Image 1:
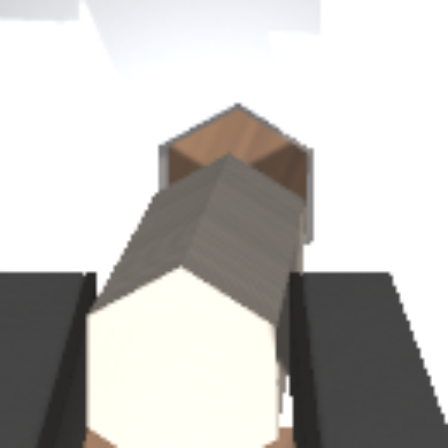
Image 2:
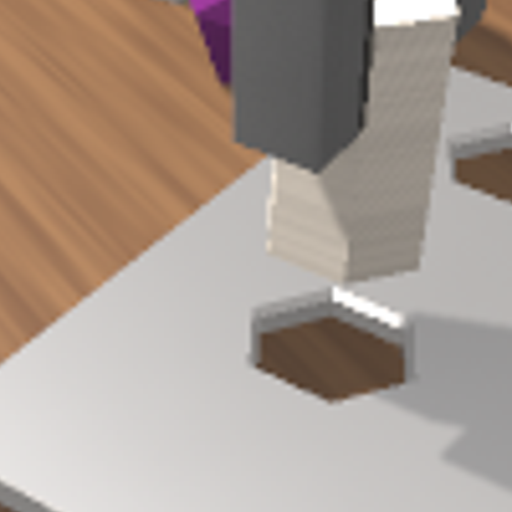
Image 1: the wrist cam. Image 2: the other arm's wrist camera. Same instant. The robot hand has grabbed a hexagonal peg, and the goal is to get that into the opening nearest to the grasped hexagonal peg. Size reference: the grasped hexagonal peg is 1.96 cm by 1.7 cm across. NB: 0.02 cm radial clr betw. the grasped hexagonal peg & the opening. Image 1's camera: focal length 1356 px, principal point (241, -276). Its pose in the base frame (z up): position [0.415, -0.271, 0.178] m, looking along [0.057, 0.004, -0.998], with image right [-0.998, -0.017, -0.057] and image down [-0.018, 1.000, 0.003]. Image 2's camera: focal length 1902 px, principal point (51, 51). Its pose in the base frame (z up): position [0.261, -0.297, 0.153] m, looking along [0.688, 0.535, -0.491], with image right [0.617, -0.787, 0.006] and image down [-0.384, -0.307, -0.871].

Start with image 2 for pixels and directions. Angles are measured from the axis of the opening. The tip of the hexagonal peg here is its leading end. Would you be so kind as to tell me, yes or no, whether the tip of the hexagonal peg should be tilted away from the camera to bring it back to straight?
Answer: Yes
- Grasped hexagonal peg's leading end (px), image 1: (229, 240)
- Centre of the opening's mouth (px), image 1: (236, 193)
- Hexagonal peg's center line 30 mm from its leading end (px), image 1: (183, 369)
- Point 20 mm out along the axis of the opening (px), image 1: (225, 258)
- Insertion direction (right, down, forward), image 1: [0.06, 0.00, 1.00]
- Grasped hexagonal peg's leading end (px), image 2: (342, 239)
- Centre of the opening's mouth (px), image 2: (332, 342)
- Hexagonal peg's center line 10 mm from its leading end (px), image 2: (352, 163)
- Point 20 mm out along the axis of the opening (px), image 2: (346, 202)
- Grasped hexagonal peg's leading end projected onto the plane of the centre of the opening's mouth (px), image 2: (331, 343)
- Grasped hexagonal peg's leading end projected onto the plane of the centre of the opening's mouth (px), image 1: (237, 193)

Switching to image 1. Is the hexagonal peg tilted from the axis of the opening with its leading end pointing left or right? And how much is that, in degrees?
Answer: Right, 4°

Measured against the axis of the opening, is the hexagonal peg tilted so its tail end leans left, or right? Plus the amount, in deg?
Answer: Left, 4°

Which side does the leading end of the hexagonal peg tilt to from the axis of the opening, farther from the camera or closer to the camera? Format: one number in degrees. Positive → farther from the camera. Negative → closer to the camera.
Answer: -1

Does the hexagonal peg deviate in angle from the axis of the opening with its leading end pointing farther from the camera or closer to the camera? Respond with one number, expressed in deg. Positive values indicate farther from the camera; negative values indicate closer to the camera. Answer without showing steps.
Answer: -1
